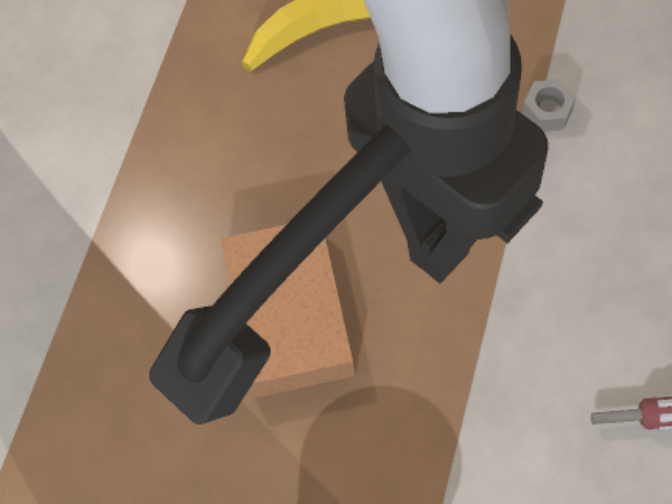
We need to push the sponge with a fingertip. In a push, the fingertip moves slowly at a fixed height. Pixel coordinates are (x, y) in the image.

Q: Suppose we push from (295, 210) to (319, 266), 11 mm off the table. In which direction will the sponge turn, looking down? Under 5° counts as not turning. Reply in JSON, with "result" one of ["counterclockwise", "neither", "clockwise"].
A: {"result": "clockwise"}
